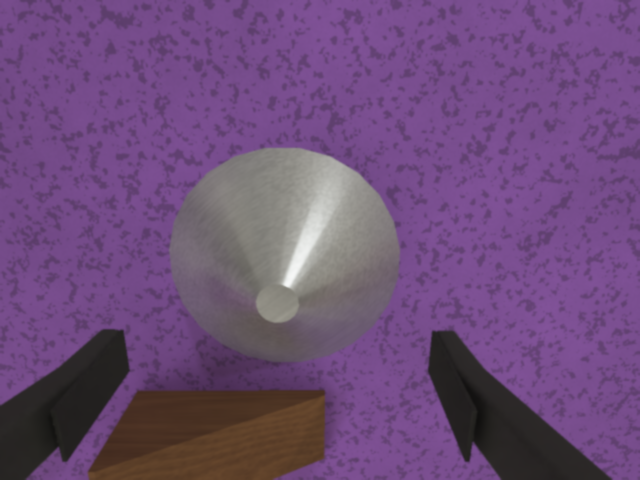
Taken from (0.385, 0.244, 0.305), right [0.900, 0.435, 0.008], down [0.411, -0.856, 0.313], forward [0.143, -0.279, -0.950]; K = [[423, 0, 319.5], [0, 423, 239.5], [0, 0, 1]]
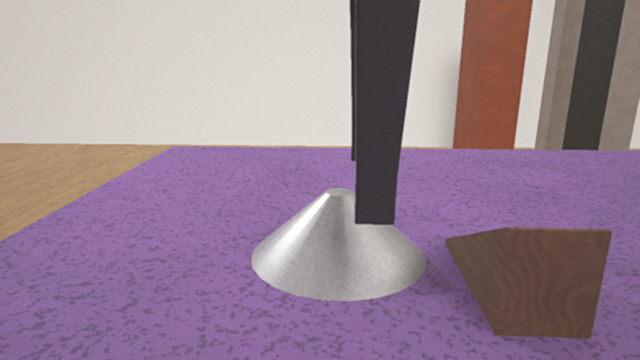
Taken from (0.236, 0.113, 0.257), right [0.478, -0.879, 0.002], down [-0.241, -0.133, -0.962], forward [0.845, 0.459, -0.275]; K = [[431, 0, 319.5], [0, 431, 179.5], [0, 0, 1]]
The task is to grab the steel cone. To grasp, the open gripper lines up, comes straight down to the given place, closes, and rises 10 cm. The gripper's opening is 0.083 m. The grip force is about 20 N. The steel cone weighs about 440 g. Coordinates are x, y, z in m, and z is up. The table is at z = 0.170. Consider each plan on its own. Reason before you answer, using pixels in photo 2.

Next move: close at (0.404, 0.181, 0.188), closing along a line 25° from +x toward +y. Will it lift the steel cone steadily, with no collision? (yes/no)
Open fingertips: (371, 260) and (362, 190)
Their height above the table: 0.018 m
Way in: clear.
The fingers overlap it by 0.012 m from their tips.
They meet a corner or a slope.
That's too steep for friction to hold.
Answer: no

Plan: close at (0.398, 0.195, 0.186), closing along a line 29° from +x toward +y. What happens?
Open fingertips: (329, 193) and (334, 263)
Their height above the table: 0.016 m
Way in: clear.
The fingers overlap it by 0.014 m from their tips.
They meet a corner or a slope.
That's too steep for friction to hold.
Answer: It slips out of the fingers as they lift.
